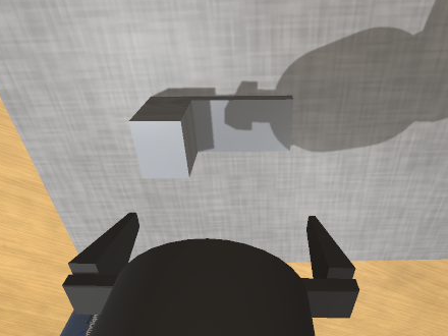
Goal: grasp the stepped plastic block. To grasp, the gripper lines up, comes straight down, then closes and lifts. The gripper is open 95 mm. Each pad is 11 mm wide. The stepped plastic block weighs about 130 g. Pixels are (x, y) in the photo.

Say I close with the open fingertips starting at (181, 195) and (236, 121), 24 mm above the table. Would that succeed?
No
